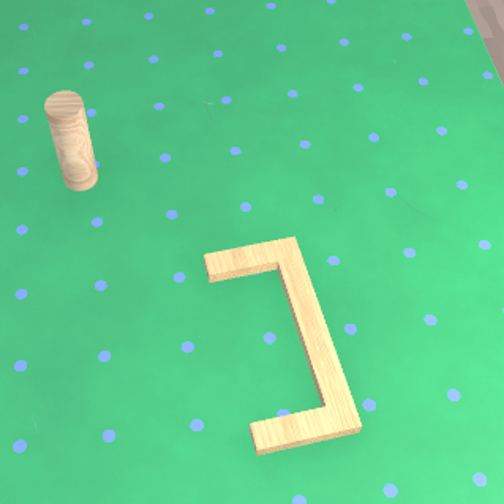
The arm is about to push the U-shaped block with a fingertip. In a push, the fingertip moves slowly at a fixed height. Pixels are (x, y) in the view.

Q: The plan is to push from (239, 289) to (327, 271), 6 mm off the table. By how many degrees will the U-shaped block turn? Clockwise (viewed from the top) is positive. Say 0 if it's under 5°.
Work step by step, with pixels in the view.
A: In the view, it goes mostly right.
The center of mass is at (293, 334).
The push's line passes above the center of mass.
Pushing right, above the center of mass, turns it clockwise.
Answer: 21
